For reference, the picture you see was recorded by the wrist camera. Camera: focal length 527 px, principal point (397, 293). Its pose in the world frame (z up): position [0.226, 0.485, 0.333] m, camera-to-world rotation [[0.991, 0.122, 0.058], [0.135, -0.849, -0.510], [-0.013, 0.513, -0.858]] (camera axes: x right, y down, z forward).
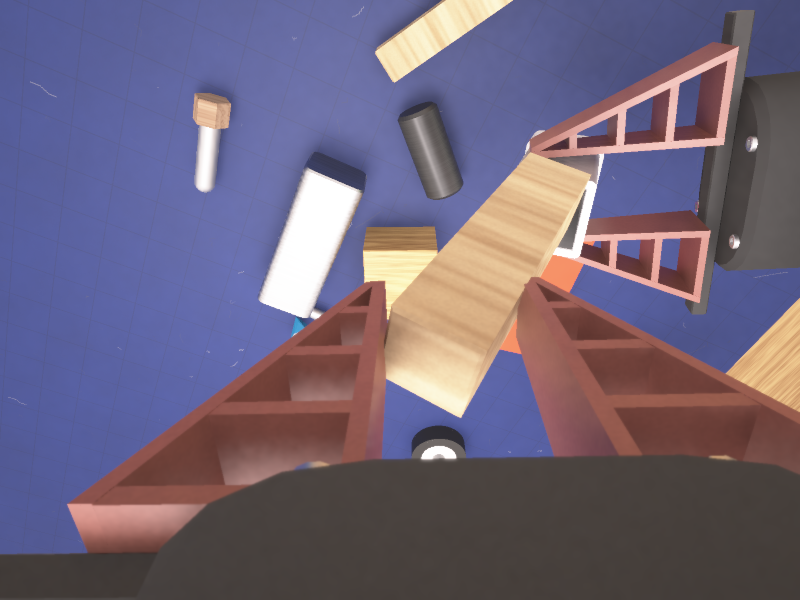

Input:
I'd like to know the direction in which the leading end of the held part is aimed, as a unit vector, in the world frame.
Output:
[0.44, 0.13, -0.89]
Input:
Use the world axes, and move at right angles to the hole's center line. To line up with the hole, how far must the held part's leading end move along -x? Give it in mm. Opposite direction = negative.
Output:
-1
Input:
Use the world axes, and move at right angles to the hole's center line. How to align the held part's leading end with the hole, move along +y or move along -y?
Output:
-y
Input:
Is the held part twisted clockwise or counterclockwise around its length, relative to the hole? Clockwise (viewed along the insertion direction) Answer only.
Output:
Clockwise
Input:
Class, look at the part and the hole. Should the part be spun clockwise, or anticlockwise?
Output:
anticlockwise
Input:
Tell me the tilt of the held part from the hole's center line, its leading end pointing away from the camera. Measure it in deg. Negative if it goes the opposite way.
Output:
-8
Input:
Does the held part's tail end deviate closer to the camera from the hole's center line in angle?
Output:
No
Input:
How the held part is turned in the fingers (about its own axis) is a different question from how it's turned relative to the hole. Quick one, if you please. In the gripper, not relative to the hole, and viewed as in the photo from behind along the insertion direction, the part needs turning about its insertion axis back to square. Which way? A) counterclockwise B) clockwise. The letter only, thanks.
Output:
A
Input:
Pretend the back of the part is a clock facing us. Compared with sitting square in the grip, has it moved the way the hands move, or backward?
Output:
It has moved the way the hands move, 13°.
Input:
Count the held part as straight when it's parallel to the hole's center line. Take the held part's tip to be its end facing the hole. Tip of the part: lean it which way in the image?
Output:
Left
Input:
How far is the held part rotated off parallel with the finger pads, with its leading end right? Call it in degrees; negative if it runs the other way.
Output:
27
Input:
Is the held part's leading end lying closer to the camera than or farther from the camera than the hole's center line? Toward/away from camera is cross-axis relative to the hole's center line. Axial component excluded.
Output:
Closer
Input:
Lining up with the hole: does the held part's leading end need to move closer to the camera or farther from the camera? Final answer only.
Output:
Farther
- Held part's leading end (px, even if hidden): (549, 190)
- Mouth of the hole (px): (546, 215)
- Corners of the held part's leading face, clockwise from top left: (532, 154), (588, 175), (566, 224), (515, 204)
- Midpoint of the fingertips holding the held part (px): (452, 309)
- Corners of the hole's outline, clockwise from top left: (519, 179), (586, 189), (572, 250), (509, 238)
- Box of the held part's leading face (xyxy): [515, 154, 588, 224]
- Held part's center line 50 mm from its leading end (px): (495, 267)
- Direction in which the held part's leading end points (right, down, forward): [0.47, -0.51, 0.72]
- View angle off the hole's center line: 19°
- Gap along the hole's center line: 14 mm
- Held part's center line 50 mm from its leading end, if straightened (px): (527, 251)
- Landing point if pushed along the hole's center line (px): (554, 178)
